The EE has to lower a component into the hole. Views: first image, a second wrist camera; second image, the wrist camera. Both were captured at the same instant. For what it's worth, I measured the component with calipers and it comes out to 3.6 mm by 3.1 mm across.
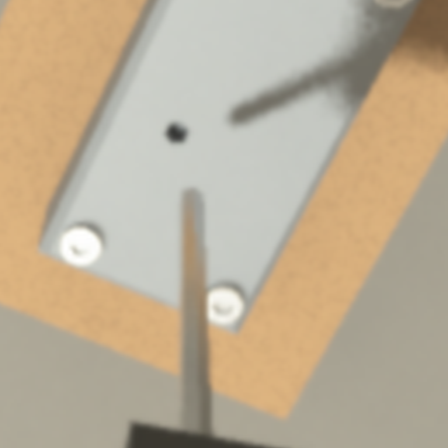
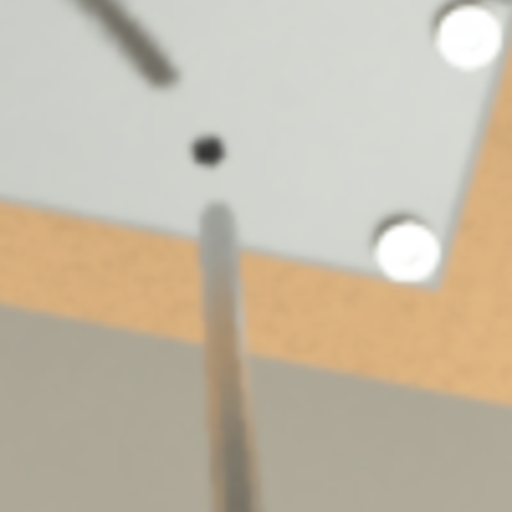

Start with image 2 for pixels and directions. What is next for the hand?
Twist the component 13 degrees clockwise, as seen from its rear end. Shift the component 0.7 mm left and 2.2 mm to the far side. Then slide it straight in.

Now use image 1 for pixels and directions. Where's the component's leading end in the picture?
(191, 197)

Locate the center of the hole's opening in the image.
(176, 133)

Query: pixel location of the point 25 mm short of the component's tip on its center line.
(193, 285)

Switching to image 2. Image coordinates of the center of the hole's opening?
(207, 150)

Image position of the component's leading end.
(217, 217)

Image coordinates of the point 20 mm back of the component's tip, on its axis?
(224, 317)

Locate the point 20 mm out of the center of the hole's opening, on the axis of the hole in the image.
(210, 231)

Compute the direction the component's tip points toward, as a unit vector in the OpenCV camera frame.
[-0.02, -0.30, 0.95]

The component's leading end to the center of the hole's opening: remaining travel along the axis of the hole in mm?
21.4 mm

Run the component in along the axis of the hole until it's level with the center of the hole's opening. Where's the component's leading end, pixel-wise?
(213, 131)

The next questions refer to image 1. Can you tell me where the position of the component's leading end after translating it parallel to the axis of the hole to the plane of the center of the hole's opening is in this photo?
(189, 139)

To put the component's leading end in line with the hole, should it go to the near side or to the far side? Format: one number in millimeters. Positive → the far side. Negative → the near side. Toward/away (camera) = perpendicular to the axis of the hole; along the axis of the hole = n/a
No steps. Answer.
-1.1

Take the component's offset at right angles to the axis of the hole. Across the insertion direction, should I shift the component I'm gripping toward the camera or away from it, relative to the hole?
I should shift it toward the camera.

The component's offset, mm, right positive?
2.0 mm

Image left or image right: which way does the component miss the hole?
Image right
